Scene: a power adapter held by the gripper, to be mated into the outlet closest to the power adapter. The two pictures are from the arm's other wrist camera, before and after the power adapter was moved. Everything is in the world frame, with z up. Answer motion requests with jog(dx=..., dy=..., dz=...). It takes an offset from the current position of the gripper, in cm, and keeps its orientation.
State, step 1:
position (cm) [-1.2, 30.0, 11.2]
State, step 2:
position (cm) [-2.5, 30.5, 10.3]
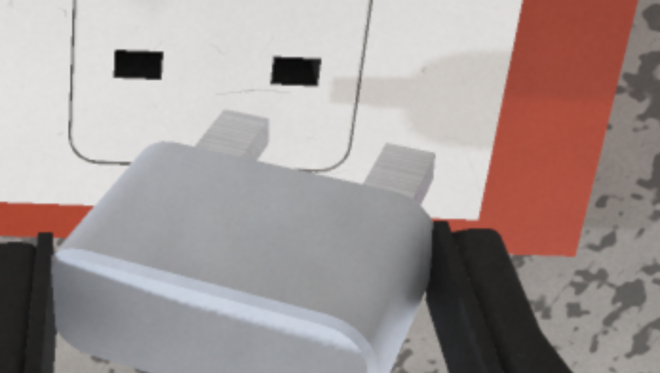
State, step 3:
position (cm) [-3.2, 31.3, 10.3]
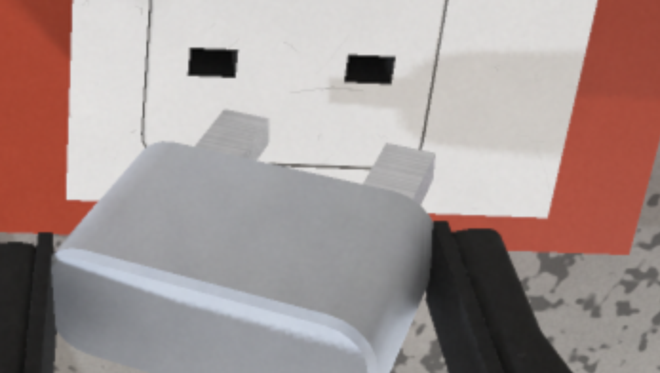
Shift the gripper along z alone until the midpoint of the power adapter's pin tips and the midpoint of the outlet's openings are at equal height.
jog(dx=0.0, dy=0.0, dz=-1.6)
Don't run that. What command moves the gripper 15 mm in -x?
jog(dx=-1.5, dy=0.0, dz=0.0)
